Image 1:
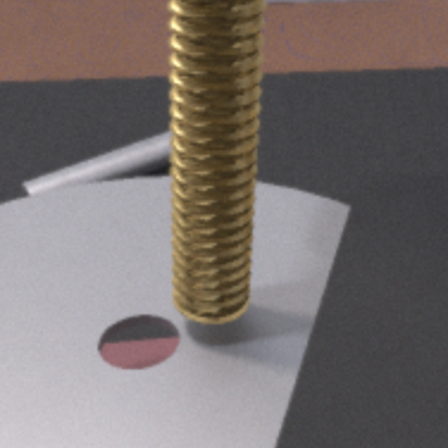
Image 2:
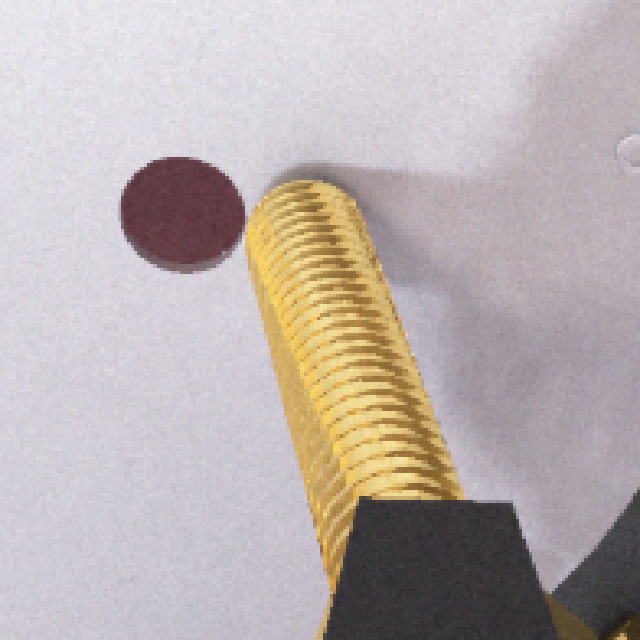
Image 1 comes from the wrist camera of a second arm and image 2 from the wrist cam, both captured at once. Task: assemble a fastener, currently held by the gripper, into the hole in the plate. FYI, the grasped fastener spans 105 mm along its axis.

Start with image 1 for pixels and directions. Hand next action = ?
Tilt the fastener's back end 8.1° left and 3.0° towards the camera, pivoting on its leading end. Move the fastener 15.7 mm left and 2.3 mm towards the camera. Then guide it straight in.
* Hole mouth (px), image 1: [139, 341]
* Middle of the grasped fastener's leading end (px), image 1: [211, 302]
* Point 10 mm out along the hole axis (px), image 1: [130, 303]
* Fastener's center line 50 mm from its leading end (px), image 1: [216, 62]
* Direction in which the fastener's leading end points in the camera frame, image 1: [-0.12, 0.75, 0.65]
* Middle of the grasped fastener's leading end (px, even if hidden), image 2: [303, 235]
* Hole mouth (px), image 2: [182, 216]
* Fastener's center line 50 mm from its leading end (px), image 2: [368, 443]
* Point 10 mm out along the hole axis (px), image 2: [177, 253]
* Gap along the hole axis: 5.0 mm
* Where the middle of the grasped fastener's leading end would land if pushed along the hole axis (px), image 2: [304, 217]
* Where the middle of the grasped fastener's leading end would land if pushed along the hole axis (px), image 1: [214, 321]
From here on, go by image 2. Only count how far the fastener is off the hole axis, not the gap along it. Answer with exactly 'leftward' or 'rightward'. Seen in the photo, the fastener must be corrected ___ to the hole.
leftward
